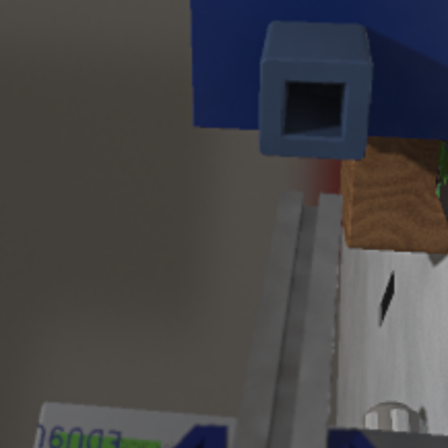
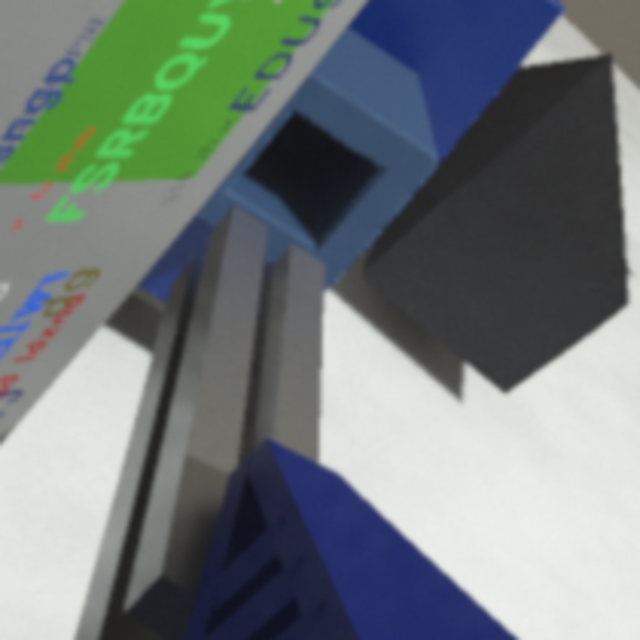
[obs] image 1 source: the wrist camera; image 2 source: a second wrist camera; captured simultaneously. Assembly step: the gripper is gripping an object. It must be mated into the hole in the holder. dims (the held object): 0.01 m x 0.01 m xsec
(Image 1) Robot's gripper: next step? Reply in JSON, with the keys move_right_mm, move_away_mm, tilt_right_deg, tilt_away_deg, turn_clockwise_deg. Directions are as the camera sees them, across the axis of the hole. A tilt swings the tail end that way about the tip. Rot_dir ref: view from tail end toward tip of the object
{"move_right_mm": 0.0, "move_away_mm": -6.8, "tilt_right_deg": 4, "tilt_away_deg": -5, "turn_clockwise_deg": 1}
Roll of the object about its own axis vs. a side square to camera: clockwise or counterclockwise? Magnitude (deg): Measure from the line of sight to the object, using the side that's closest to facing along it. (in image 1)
counterclockwise, 4 degrees
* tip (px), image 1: (311, 216)
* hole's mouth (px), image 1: (313, 111)
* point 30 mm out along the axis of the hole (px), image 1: (311, 194)
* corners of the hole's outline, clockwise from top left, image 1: (285, 82), (345, 85), (341, 139), (283, 135)
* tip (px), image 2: (247, 275)
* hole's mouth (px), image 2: (304, 181)
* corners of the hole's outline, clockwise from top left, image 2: (293, 113), (380, 170), (315, 245), (229, 191)
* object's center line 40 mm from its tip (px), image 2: (207, 534)
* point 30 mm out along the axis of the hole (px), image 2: (309, 334)
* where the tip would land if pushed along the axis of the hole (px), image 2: (253, 149)
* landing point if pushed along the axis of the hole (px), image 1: (313, 141)
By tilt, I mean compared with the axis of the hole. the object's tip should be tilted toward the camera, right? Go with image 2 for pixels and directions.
yes
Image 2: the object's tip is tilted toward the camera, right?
no
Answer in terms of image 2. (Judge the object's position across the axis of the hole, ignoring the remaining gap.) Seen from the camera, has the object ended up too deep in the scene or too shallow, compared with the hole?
Too shallow
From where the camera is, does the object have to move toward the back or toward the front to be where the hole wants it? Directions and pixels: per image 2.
back
